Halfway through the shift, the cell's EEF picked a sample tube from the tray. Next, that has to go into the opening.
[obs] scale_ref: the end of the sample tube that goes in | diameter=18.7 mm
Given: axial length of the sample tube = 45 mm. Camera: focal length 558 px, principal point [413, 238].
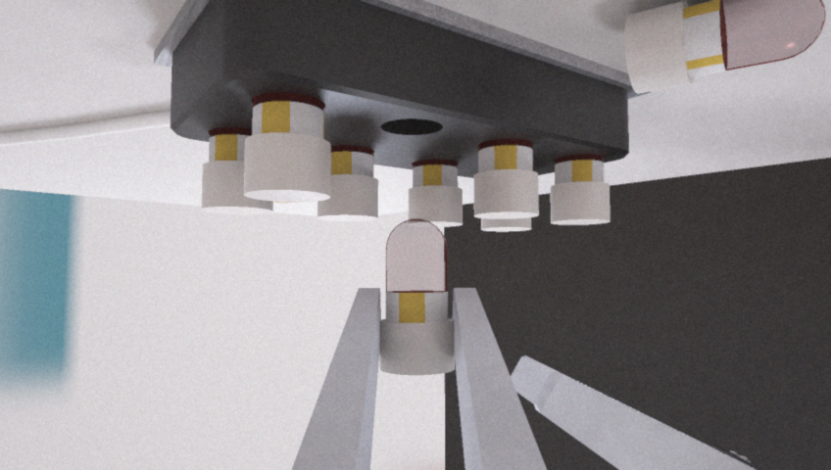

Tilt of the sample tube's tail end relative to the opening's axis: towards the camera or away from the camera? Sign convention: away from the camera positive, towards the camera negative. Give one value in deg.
1
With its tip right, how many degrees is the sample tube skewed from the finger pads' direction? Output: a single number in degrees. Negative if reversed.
0
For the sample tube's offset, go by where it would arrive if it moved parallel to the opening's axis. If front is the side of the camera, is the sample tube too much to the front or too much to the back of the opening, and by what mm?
Too much to the front, 2.8 mm.
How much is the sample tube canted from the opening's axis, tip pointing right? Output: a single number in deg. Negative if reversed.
0
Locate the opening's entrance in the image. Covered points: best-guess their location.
[411, 127]
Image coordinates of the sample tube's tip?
[416, 219]
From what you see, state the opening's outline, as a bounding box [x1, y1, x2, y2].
[380, 118, 443, 135]
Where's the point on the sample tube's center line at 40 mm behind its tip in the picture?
[417, 352]
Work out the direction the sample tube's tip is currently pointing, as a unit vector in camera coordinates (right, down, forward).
[-0.01, -1.00, 0.06]
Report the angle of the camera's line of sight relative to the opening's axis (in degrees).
75°
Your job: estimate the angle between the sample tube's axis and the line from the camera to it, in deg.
85°
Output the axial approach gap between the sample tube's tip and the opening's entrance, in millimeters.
29.1 mm
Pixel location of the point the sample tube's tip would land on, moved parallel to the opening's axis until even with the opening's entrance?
[416, 124]
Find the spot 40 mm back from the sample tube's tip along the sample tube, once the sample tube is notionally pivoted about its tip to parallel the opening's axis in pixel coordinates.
[416, 352]
